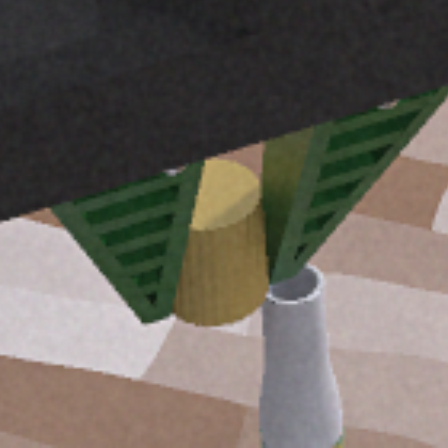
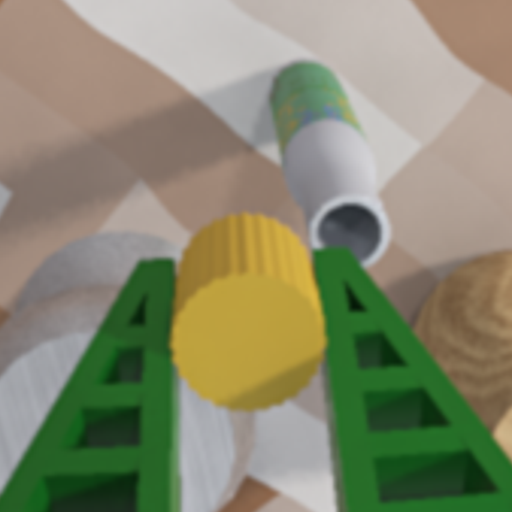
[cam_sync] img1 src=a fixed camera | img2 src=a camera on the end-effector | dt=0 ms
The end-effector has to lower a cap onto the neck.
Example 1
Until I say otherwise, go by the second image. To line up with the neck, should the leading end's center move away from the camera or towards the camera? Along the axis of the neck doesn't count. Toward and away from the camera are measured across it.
towards
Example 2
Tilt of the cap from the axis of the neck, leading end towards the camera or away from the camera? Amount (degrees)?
0°
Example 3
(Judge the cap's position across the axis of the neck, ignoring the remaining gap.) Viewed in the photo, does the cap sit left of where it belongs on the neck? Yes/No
Yes
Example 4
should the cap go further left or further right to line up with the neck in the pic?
further right
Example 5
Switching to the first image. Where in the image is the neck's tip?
(291, 282)
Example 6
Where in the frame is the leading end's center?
(215, 290)
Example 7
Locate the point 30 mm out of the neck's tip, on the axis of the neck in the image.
(282, 147)
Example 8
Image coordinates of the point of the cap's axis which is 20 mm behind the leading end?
(207, 199)
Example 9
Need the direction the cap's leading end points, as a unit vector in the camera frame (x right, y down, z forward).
[0.02, 0.85, 0.53]
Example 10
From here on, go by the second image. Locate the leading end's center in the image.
(244, 277)
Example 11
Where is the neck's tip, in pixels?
(349, 234)
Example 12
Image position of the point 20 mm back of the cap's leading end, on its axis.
(248, 340)
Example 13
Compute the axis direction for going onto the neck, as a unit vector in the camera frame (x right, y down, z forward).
[0.01, -0.30, 0.95]
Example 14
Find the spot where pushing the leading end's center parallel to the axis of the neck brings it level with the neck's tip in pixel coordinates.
(243, 259)
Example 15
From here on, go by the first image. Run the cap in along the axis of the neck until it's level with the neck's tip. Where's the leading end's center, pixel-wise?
(217, 318)
